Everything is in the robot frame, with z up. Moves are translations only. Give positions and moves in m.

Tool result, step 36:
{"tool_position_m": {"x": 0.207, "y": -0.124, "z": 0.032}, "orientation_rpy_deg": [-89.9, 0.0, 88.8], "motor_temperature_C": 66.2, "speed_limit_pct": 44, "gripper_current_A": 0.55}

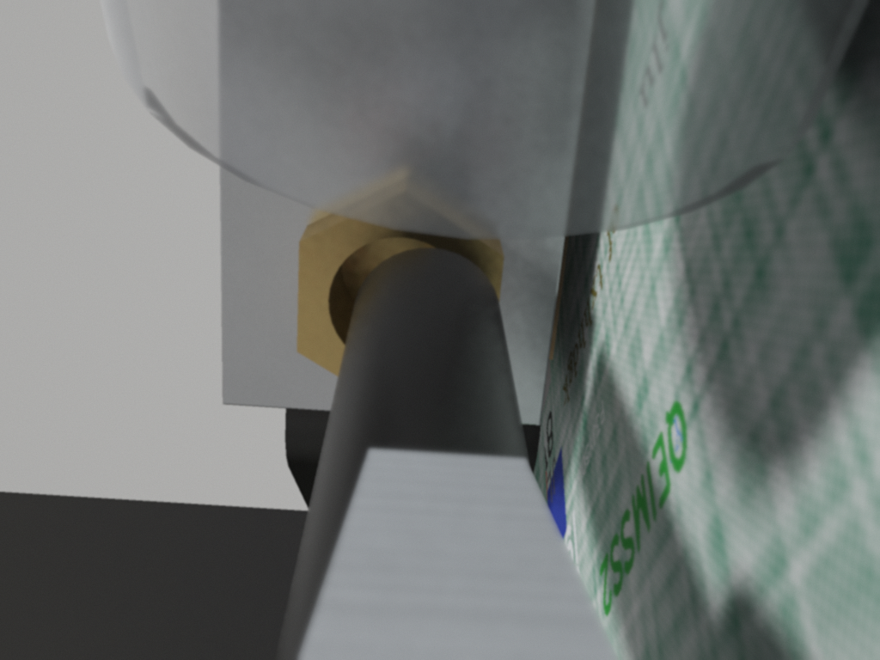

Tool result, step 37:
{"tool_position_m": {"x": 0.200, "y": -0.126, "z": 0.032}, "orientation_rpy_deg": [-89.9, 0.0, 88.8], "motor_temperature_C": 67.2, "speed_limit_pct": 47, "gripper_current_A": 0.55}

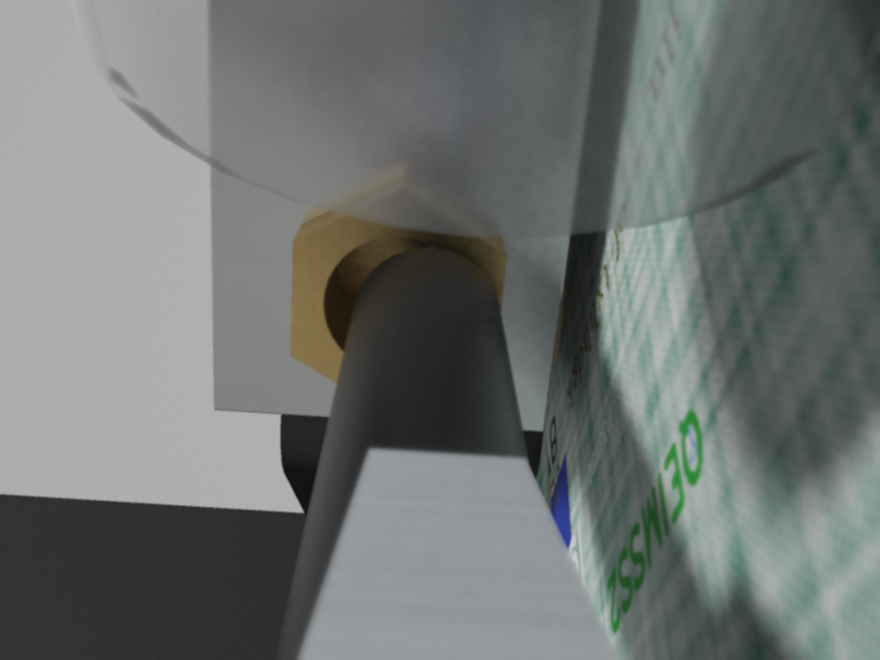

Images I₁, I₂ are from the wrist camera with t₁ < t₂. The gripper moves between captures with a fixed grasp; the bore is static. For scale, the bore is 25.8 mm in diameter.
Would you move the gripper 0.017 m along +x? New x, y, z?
{"x": 0.217, "y": -0.126, "z": 0.032}
